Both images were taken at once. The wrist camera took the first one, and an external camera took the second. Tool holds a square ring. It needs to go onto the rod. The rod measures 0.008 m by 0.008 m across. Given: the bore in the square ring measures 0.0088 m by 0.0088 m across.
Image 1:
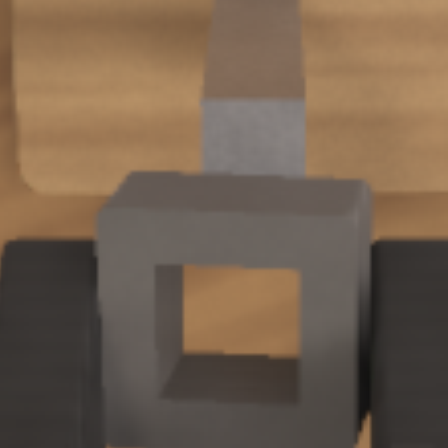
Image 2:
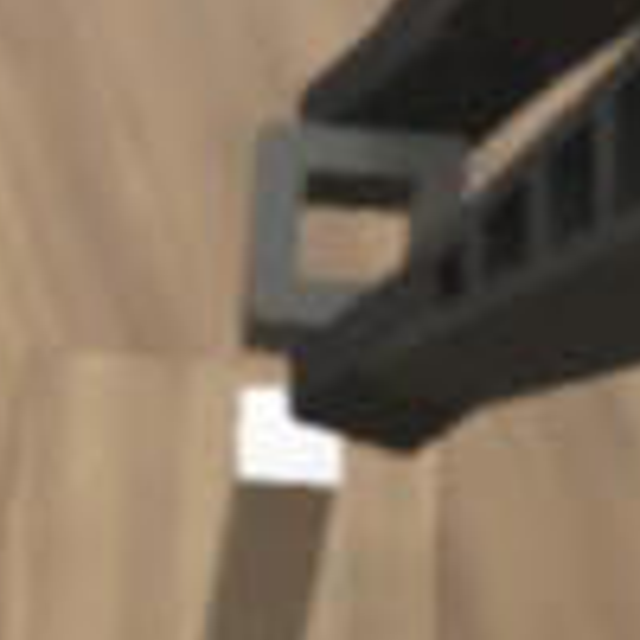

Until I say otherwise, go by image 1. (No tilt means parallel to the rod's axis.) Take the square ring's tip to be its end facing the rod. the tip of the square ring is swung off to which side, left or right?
right
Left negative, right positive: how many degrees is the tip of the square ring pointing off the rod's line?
10°
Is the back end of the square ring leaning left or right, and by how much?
Left, 10°
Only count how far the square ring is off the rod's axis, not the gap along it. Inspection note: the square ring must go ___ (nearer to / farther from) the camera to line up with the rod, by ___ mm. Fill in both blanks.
Nearer to, 1.8 mm
